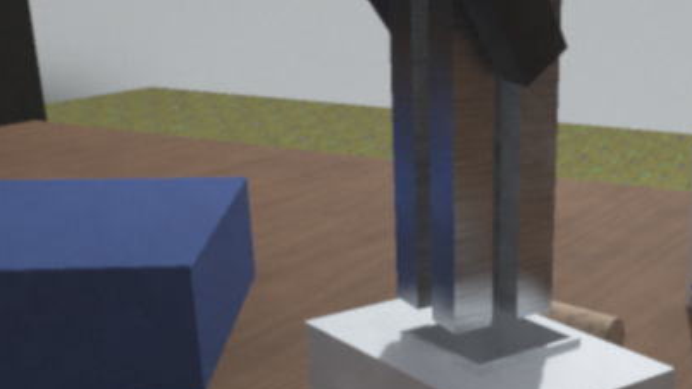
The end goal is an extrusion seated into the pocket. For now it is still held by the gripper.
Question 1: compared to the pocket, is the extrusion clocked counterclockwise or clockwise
clockwise
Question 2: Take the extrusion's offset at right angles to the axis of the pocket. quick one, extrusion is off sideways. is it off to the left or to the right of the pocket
to the left
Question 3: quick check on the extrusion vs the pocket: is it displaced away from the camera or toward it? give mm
away from the camera, 5.8 mm
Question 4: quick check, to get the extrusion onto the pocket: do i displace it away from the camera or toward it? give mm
toward the camera, 5.8 mm
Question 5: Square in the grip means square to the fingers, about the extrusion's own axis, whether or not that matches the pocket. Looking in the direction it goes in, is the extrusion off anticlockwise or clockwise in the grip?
clockwise
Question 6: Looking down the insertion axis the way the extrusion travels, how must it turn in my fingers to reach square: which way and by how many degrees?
Counterclockwise, 5 degrees
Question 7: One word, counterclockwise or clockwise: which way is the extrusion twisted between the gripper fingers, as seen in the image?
clockwise
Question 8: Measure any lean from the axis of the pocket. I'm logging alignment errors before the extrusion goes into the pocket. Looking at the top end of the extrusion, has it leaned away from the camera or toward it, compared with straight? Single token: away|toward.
toward
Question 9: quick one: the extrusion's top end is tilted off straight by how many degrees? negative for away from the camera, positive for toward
+3°
